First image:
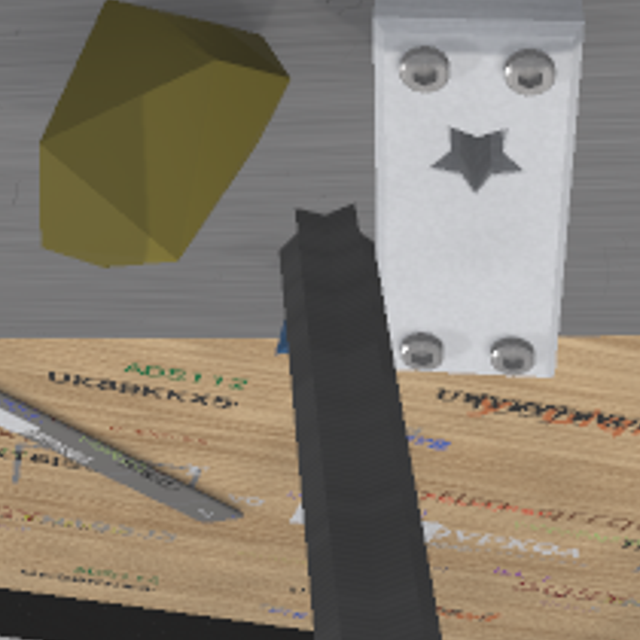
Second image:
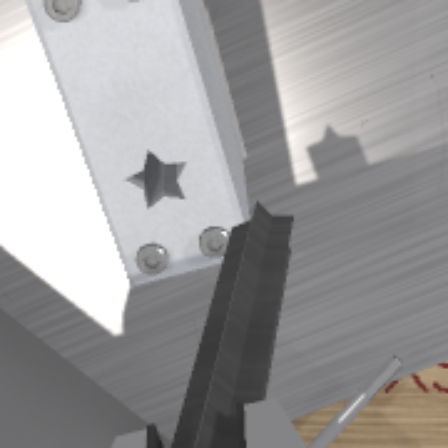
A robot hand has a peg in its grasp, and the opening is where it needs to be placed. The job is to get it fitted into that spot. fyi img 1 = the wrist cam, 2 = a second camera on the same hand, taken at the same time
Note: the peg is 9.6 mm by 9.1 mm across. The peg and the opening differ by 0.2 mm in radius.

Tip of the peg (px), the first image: (325, 233)
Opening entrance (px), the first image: (476, 158)
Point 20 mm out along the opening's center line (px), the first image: (481, 297)
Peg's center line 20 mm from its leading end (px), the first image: (348, 402)
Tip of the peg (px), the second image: (265, 230)
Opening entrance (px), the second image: (158, 180)
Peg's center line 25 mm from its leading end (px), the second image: (246, 317)
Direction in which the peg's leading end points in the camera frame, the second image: [0.15, -0.55, 0.82]
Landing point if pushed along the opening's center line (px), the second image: (258, 183)
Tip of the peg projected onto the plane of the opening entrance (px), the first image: (337, 118)

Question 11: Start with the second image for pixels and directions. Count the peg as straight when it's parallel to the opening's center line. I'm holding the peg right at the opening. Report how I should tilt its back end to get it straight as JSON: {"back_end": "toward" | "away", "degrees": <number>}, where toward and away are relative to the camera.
{"back_end": "toward", "degrees": 2}

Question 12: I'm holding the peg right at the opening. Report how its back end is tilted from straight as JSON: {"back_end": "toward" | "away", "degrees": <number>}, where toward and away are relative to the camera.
{"back_end": "away", "degrees": 2}

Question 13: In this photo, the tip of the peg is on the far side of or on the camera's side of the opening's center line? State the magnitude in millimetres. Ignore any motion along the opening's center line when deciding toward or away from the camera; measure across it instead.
1.5 mm to the far side

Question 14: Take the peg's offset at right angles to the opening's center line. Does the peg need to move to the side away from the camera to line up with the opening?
No

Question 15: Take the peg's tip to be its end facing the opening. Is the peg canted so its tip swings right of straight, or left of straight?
Right

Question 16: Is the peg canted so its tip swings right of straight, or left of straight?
Right

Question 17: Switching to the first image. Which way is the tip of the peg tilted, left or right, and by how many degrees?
Left, 10 degrees

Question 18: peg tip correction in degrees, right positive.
10
